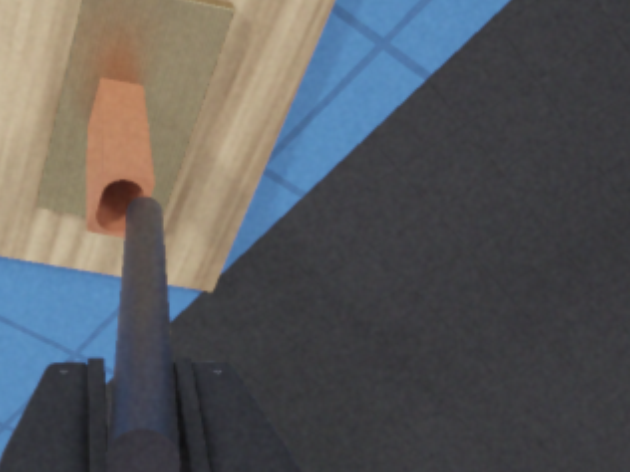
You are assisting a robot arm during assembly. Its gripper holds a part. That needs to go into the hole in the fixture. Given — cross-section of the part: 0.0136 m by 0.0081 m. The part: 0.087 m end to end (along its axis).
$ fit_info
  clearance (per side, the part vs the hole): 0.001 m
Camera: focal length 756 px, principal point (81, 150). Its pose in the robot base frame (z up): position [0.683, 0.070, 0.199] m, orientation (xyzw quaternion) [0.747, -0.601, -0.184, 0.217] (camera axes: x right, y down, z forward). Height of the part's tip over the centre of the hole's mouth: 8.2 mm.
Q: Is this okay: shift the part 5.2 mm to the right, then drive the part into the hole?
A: Not yet. That move goes the wrong way. Tilt the part's rear end 2.3° to the right and 19.8° away from the viewer, pivoting on its tip. Roll it 12.3° clockwise, as seen from its rear end. Move the part 5.2 mm to the left. Then slide it straight in.
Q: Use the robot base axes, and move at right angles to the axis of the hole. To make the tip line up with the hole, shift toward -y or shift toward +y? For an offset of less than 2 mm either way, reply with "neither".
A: +y
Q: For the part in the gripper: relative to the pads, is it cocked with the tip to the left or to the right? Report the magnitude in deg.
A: 4.8° right
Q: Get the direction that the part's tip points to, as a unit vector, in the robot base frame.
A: [-0.31, -0.14, -0.94]
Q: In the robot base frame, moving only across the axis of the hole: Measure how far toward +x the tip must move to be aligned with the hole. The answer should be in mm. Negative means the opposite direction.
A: -2.1
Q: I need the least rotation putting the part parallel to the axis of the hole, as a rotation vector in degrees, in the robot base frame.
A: [8, -18, 0]
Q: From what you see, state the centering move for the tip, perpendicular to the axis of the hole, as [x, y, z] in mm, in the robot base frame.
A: [-2.1, 4.8, 0.0]
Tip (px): (144, 225)
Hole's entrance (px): (119, 206)
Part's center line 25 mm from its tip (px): (143, 268)
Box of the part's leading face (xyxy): [125, 196, 162, 253]
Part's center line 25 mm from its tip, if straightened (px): (151, 305)
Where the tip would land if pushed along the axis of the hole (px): (142, 203)
